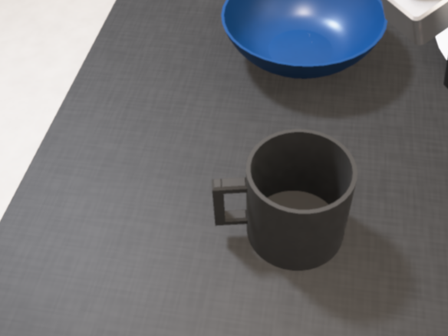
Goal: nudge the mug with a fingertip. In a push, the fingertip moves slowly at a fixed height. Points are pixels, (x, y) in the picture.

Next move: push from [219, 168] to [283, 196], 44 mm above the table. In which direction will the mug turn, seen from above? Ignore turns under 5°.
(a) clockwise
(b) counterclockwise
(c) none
c
